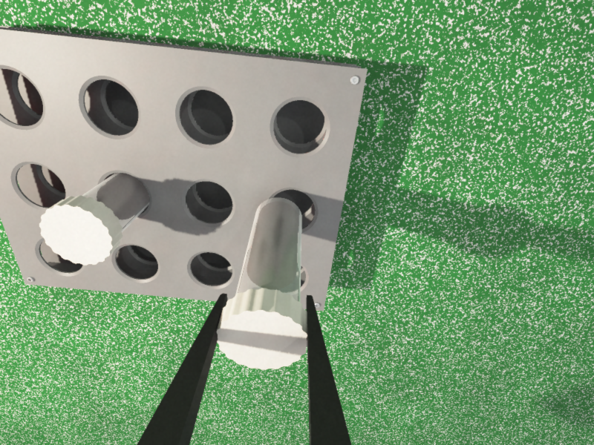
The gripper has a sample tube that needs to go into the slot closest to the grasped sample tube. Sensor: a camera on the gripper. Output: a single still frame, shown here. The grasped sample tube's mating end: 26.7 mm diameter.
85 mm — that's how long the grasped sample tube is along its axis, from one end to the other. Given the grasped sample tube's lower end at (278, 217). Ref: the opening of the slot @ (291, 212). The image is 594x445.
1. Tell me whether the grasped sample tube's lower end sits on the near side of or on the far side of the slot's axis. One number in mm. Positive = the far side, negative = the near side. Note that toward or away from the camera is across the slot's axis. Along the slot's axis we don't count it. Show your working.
Tip at (278, 217), slot at (291, 212)
Gap along the axis ≈ 10.5 mm
Pushed straight in, it lands at (280, 208)
Its miss has a component of 1.6 px to the near side
Scale that way ≈ 1.48 px/mm
Offset = 1.6 / 1.48 = 1.1 mm
=> -1.1
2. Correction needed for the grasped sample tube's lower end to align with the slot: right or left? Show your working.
Tip at (278, 217), slot at (291, 212)
Gap along the axis ≈ 10.5 mm
Pushed straight in, it lands at (280, 208)
Its miss has a component of 11.8 px left
Scale that way ≈ 1.65 px/mm
Offset = 11.8 / 1.65 = 7.2 mm
=> right
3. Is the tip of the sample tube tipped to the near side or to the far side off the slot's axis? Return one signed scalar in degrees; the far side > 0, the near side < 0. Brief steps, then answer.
If it were straight, the sample tube would be seen about 28° from end-on
It's seen about 32° from end-on
Its rear end leans 32 - 28 = 4° to the far side, so its tip points to the near side
=> -4
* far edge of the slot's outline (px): (288, 232)
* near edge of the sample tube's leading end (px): (280, 198)
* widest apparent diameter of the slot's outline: 47 px
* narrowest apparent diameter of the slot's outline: 42 px
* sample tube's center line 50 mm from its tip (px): (271, 275)
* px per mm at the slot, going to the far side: 1.5
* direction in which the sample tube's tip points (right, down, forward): [0.02, -0.54, 0.84]
